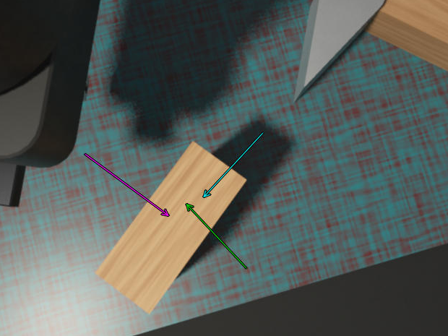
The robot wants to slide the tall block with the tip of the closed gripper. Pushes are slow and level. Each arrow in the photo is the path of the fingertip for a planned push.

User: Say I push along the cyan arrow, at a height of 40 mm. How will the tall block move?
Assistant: It slides along with almost no turn.
